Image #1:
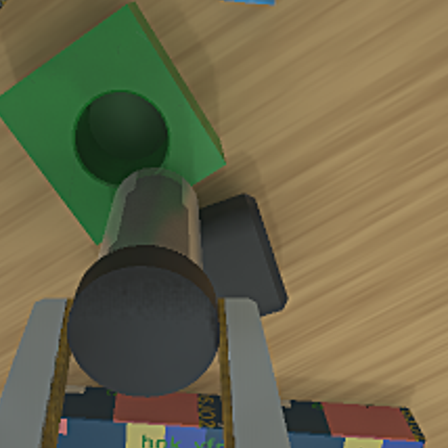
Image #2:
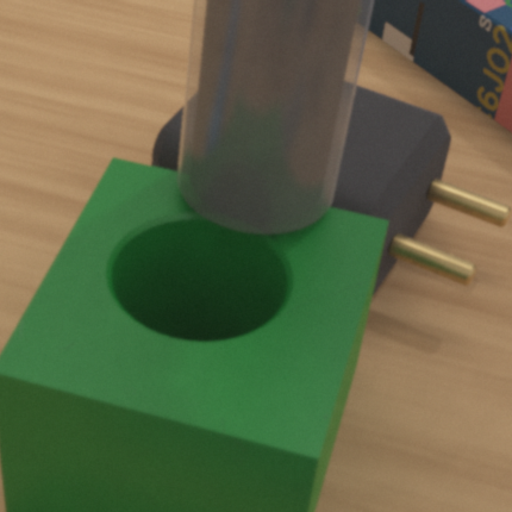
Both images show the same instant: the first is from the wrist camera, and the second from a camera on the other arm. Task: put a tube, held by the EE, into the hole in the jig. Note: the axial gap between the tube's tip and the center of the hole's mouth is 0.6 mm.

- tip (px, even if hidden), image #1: (155, 208)
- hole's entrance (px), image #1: (121, 141)
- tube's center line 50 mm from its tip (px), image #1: (148, 283)
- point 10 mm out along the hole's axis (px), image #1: (118, 148)
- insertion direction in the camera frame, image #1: [0.00, -0.43, 0.90]
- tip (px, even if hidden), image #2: (255, 187)
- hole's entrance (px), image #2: (200, 273)
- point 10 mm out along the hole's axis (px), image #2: (203, 224)
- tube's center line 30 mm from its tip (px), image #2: (279, 25)
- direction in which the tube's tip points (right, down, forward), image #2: [-0.08, 0.70, 0.71]
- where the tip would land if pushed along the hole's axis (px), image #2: (254, 190)
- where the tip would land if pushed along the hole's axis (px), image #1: (155, 207)
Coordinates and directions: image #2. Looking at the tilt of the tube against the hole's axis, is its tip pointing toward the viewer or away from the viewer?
toward
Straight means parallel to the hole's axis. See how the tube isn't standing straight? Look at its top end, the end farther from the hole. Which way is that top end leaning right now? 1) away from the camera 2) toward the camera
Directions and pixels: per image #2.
1
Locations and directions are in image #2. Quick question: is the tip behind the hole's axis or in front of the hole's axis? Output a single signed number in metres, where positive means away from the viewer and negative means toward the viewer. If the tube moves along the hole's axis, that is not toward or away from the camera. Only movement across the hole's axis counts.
+0.0209
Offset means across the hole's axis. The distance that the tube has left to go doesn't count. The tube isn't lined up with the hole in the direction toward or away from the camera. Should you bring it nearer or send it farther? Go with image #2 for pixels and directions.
Nearer
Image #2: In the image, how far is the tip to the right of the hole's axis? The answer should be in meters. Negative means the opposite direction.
+0.0074
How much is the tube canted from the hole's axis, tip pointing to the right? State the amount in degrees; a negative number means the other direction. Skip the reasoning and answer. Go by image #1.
-1
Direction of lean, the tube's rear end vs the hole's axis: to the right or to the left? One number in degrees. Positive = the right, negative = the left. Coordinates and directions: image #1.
+1
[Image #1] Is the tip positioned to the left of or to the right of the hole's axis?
right
